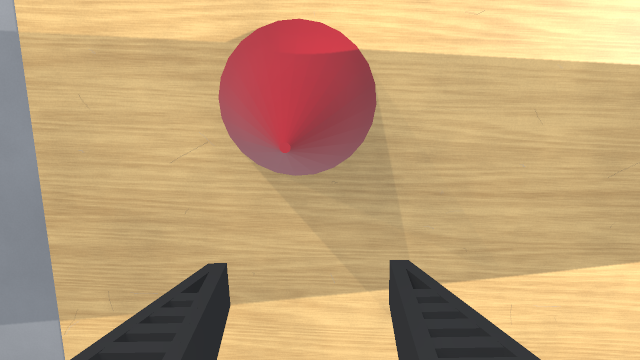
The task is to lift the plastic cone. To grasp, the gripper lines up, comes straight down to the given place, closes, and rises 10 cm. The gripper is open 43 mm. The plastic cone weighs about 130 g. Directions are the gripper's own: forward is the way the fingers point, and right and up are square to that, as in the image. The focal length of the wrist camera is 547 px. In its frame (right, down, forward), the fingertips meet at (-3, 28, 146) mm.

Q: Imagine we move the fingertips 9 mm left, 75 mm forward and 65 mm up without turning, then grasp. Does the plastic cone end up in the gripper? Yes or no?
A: No
